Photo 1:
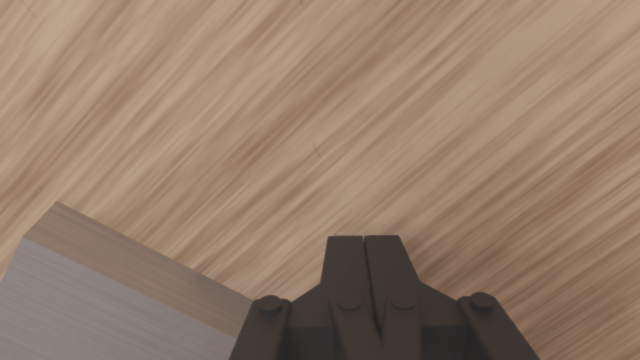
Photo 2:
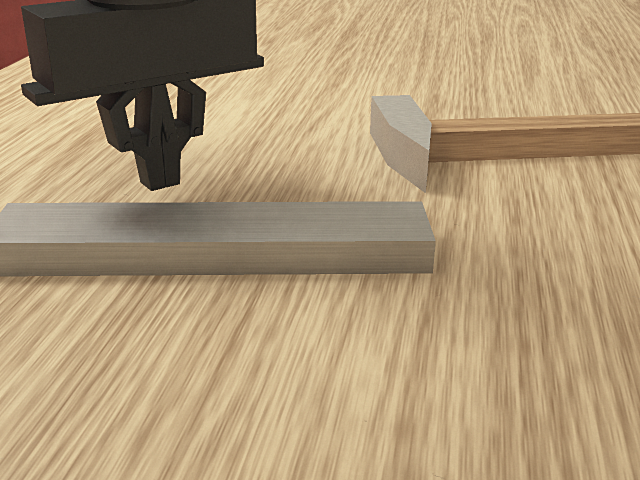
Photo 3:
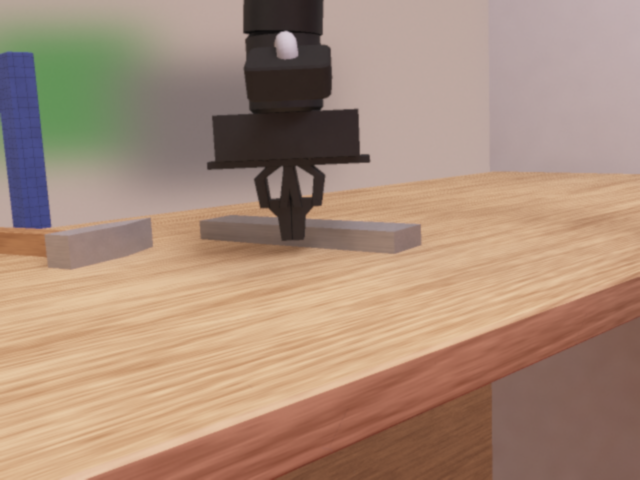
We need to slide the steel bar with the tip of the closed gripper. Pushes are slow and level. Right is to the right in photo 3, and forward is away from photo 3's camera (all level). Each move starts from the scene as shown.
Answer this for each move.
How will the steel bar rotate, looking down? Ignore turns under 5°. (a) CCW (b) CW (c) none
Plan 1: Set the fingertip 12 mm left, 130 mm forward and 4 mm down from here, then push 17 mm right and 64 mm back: a
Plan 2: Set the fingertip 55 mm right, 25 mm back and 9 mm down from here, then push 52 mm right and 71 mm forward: a
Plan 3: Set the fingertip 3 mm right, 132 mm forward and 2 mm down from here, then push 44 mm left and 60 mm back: a
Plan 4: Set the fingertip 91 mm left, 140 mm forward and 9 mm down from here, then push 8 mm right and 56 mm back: a
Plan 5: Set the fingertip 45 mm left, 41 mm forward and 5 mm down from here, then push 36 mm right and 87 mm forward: b
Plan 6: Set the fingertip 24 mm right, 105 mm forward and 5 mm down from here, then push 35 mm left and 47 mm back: a
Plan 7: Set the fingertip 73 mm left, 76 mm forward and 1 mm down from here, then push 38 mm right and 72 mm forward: b
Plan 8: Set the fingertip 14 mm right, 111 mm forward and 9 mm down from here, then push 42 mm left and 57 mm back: a
